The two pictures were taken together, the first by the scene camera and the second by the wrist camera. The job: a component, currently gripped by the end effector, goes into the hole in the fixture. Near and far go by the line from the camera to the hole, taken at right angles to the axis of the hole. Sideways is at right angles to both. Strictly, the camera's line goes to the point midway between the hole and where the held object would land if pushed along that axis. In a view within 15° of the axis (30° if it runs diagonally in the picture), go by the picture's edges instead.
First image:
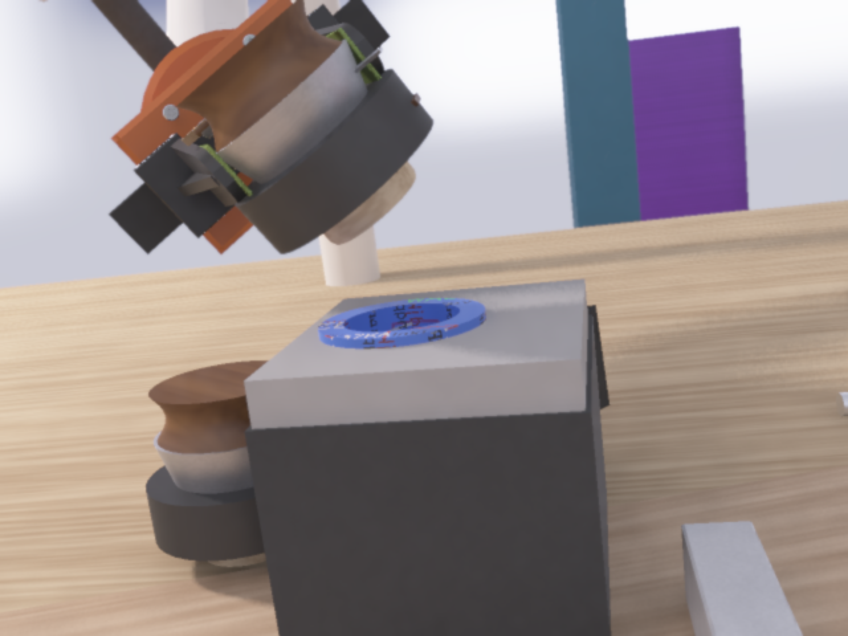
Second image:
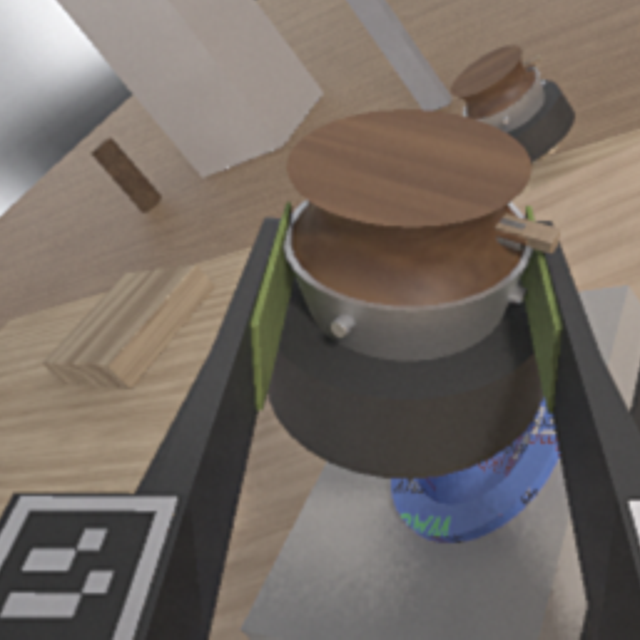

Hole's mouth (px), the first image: (401, 316)
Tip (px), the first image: (375, 209)
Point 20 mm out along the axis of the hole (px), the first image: (391, 236)
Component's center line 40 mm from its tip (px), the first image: (267, 83)
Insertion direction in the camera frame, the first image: [0.12, 0.97, 0.21]
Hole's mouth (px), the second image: (473, 437)
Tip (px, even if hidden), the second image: (405, 396)
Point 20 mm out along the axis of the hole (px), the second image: (421, 373)
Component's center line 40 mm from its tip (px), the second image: (408, 210)
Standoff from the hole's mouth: 26.0 mm
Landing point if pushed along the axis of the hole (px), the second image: (478, 485)
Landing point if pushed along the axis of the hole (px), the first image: (388, 309)

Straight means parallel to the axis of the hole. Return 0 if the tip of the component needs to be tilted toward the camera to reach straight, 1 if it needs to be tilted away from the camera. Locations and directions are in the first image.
0

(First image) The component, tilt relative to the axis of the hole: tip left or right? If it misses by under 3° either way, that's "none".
Right

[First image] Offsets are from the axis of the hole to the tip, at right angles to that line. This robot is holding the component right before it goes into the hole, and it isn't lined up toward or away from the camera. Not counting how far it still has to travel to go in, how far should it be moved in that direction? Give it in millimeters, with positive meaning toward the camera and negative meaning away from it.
+11.4 mm
